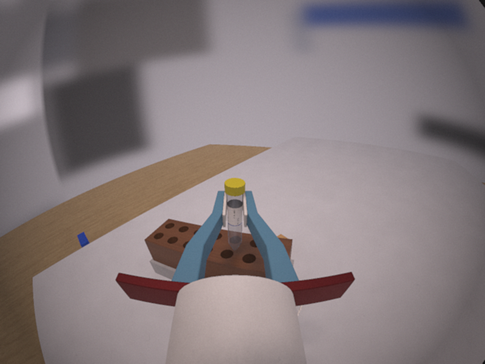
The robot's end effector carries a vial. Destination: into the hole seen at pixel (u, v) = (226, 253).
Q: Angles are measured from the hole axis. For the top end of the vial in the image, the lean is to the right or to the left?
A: right
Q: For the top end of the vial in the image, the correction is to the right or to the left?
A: left
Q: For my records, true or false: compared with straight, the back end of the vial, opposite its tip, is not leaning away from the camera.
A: True
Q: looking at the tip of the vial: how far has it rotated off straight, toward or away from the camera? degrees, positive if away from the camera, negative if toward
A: +7°
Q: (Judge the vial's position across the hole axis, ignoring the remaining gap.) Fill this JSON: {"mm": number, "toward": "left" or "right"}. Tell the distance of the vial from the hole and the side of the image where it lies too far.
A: {"mm": 9.3, "toward": "right"}
